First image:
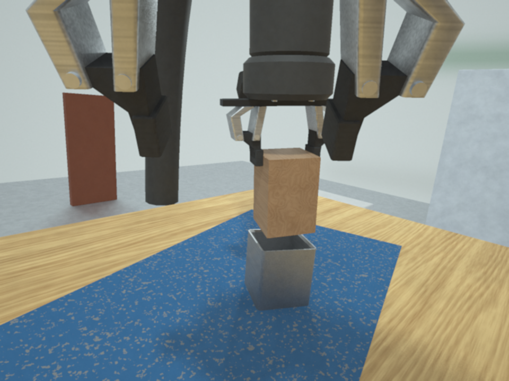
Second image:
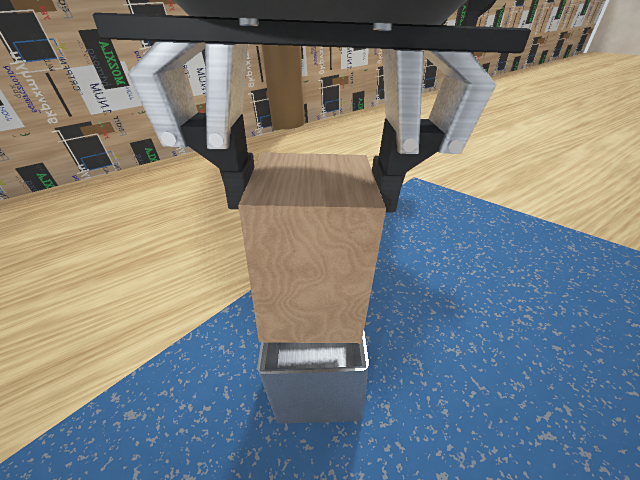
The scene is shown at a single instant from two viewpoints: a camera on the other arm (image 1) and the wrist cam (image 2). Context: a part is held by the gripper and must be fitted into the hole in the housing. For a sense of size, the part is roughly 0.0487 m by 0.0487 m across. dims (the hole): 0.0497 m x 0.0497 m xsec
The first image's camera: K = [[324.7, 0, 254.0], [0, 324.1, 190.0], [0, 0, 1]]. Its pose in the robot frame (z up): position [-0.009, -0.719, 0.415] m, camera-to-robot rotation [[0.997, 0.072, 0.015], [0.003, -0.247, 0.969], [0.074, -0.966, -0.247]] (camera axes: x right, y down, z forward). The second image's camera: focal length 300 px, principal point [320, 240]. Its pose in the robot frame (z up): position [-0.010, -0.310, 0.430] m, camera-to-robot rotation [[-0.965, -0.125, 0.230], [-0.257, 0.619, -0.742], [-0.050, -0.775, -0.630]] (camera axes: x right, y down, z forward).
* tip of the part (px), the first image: [282, 225]
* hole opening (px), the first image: [280, 238]
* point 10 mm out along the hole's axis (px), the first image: [281, 229]
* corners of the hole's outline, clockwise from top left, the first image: [251, 230], [293, 229], [312, 247], [264, 250]
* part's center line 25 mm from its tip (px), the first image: [283, 202]
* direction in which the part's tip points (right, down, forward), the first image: [-0.01, 0.95, 0.31]
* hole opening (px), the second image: [313, 324]
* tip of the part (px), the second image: [311, 303]
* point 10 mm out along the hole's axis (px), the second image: [311, 313]
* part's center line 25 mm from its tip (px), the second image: [311, 269]
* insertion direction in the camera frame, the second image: [0.05, 0.78, 0.63]
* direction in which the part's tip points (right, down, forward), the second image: [-0.03, 0.81, 0.59]
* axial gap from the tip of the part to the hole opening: 15.5 mm
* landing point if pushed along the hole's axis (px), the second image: [312, 321]
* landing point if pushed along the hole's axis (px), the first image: [281, 239]

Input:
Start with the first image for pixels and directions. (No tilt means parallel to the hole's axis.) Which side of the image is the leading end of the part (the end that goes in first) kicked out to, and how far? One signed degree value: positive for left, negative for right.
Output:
-3°

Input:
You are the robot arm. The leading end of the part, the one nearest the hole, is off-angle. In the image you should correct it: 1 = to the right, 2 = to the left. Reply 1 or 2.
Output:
2

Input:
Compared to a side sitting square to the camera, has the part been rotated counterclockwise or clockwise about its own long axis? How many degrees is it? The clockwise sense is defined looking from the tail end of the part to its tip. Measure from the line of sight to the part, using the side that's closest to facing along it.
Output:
21° counterclockwise

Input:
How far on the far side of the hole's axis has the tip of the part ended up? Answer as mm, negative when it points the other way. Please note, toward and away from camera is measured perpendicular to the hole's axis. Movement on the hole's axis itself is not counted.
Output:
-1.8

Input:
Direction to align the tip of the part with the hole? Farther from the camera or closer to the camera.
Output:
farther

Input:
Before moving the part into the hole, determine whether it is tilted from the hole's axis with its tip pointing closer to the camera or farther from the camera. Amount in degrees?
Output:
4° farther
